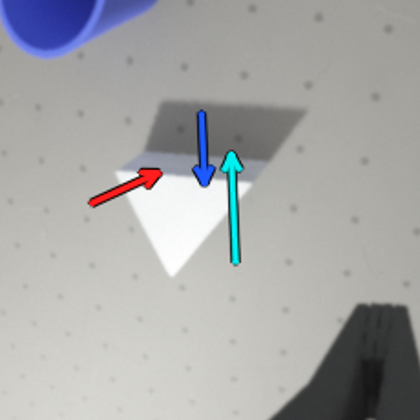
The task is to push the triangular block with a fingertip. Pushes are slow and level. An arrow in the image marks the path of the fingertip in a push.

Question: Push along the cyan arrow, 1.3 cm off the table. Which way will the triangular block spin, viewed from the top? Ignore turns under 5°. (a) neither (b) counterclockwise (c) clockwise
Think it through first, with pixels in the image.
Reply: The push goes from [235, 261] to [231, 154].
In the image, it goes mostly up.
The center of mass is at [188, 200]. Projected to the push's height, it's at [191, 197].
The push's line passes right of the center of mass.
Pushing up, right of the center of mass, turns it counterclockwise.
Answer: b
